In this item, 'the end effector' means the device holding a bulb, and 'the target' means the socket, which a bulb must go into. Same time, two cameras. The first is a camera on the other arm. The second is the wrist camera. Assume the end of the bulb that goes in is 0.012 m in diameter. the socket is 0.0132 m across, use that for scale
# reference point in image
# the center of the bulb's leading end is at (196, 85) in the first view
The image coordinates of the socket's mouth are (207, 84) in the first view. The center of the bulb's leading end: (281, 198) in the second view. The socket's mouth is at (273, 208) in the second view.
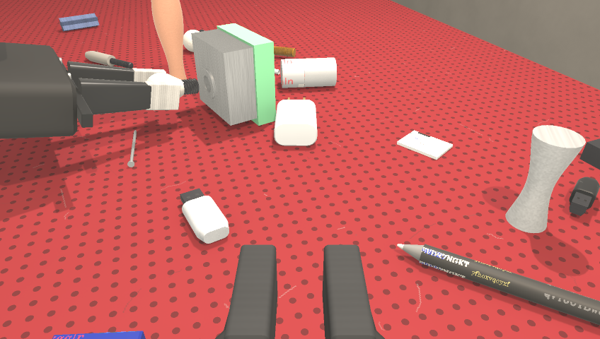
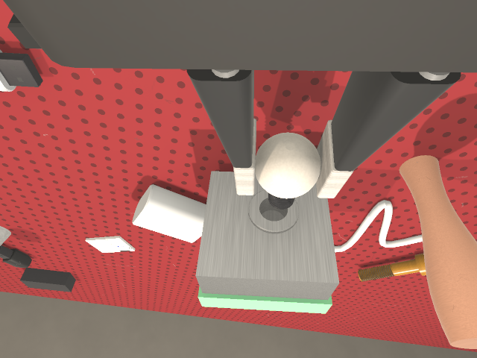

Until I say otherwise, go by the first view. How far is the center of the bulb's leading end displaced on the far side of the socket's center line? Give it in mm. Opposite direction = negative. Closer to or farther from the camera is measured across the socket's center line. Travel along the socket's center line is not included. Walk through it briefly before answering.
The first view: leading end at (196, 85), socket at (207, 84)
The second view: leading end at (281, 198), socket at (273, 208)
Let g be the gap along the axis, d the offset away from the first view's camera, and s the offset downward in the first view
s ≈ -0.3 mm
In the first view it looks 8.4 mm out along the axis: 0.94 g + 0.33 d = 8.4
In the second view it looks 2.8 mm across the axis (right is positive): 0.88 d - 0.48 s = 2.8
Solving: g = 7.9 mm, d = 3.0 mm
Answer: 3.0
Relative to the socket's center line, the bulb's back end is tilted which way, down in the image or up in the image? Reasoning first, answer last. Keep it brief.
Leading end at (196, 85)
10 mm back along its center line: (183, 87)
If it were straight, that would be at (184, 88)
The difference has a component of 1.5 px up in the image
At about 1.35 px/mm, that's 1.5 / 1.35 = 1.1 mm
Its back end leans asin(1.1 / 10) = 6° that way, so its leading end points down in the image
Answer: up
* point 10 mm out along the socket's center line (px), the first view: (195, 86)
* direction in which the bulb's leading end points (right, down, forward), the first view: [0.82, -0.20, 0.53]
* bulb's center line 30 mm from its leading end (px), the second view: (287, 160)
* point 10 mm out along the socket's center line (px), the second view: (275, 196)
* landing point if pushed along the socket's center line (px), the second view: (279, 207)
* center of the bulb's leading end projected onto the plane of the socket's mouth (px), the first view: (205, 83)
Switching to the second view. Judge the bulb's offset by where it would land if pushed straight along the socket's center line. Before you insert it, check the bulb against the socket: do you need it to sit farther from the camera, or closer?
Closer
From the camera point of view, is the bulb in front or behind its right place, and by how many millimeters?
Behind, 1.2 mm
